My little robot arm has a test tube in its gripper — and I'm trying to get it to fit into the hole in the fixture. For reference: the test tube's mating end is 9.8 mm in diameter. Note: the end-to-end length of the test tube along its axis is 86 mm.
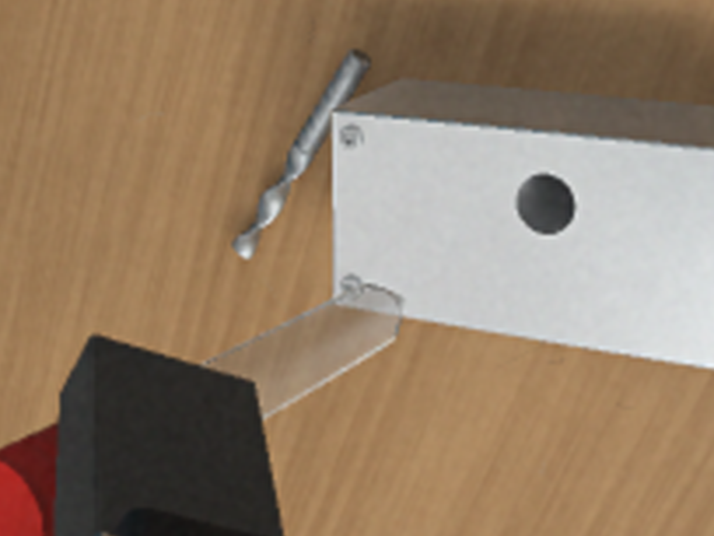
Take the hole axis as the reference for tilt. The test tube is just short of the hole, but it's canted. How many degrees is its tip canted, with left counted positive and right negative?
-3°
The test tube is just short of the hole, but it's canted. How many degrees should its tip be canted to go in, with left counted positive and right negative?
+3°
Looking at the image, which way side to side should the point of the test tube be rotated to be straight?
Left
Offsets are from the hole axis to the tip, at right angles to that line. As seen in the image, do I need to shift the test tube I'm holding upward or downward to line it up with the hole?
downward
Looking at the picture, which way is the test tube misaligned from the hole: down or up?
Up
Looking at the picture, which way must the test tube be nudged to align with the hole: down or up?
Down
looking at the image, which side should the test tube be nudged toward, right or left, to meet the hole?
left
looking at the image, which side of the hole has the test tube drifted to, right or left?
right
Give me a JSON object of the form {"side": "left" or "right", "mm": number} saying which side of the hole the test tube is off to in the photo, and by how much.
{"side": "right", "mm": 1.2}
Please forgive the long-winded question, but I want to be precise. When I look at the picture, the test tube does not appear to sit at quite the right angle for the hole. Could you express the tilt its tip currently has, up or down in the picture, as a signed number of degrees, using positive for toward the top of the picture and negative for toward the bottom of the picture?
-4°
